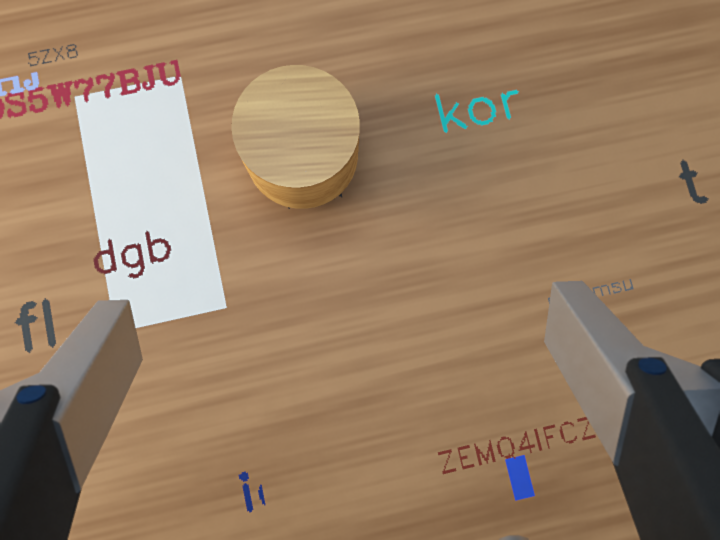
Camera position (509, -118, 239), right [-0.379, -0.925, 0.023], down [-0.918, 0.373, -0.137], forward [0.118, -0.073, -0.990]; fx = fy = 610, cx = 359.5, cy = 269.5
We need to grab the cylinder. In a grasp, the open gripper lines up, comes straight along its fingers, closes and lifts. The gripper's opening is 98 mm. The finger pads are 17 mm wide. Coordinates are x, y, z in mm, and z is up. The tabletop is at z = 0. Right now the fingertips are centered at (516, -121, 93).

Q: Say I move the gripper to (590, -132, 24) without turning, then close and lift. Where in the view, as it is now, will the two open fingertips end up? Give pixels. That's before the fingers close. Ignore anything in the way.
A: (160, 138) and (429, 128)

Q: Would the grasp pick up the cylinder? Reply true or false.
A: true

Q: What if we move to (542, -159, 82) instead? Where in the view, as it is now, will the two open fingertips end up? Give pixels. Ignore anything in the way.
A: (255, 187) and (621, 174)

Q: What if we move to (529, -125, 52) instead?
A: (181, 294) and (499, 281)

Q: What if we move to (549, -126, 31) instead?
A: (178, 245) and (463, 234)

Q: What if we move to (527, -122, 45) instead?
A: (181, 305) and (489, 292)

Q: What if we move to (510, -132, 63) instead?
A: (214, 340) and (555, 326)

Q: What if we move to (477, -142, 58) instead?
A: (293, 435) and (629, 418)

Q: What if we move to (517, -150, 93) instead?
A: (252, 282) and (655, 265)

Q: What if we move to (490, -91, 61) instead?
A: (106, 463) and (455, 446)
